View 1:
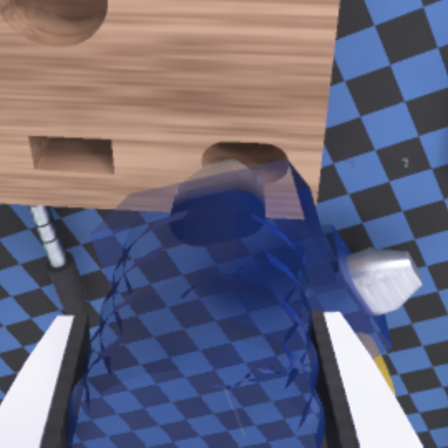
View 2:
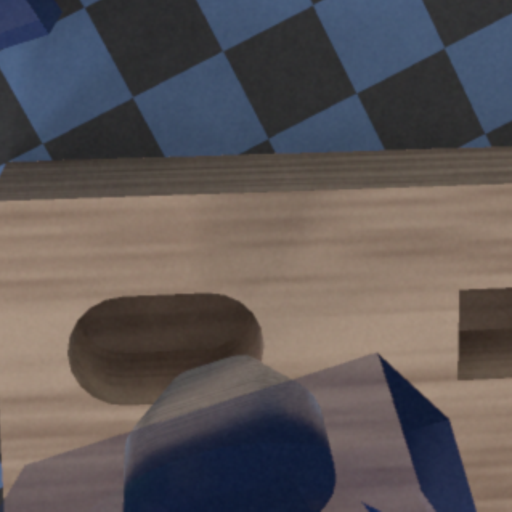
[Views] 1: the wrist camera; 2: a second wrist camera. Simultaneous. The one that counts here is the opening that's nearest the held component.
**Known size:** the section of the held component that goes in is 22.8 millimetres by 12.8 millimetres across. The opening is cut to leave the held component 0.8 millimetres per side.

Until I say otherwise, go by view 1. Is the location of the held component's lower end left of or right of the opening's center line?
Left
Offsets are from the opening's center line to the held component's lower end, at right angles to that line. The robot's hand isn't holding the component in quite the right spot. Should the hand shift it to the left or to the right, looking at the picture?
It should shift it to the right.
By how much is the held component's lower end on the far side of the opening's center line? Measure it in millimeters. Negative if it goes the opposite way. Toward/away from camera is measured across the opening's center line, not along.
-2
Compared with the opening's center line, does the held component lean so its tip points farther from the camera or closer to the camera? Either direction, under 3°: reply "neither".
Farther
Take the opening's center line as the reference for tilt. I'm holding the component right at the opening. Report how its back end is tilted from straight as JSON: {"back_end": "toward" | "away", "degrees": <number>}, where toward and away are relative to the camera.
{"back_end": "toward", "degrees": 10}
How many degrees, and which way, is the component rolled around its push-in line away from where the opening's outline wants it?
17° counterclockwise.
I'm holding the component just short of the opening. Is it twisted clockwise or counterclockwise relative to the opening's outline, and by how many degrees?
Counterclockwise, 17 degrees.
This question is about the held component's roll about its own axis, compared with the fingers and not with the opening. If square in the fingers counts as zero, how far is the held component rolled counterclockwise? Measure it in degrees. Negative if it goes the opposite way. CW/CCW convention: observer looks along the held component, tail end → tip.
17
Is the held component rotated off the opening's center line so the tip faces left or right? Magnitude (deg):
1° right
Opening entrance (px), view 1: (245, 163)
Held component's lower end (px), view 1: (222, 173)
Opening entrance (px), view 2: (166, 349)
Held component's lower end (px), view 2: (218, 386)
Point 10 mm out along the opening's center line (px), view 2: (168, 380)
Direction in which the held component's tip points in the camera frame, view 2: [-0.12, -0.37, 0.92]
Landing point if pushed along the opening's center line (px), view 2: (214, 363)
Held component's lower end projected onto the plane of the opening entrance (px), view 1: (223, 155)
